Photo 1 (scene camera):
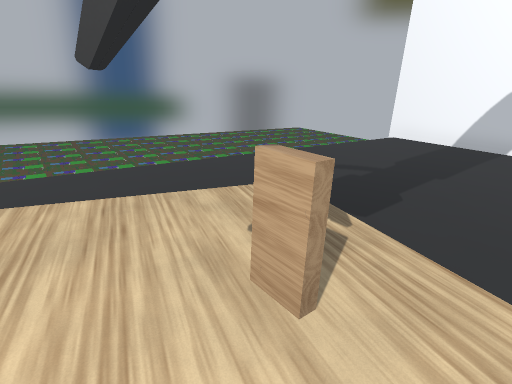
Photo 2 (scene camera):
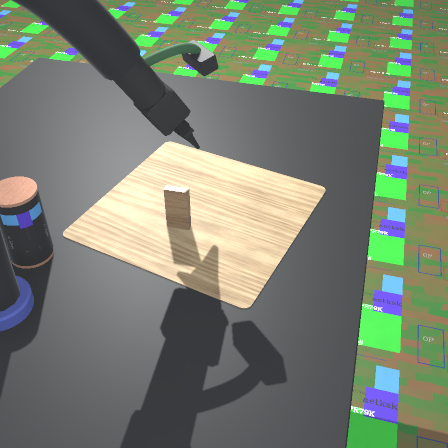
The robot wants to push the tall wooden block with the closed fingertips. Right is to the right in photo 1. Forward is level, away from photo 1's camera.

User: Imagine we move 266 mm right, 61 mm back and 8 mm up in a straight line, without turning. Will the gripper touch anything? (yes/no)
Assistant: yes
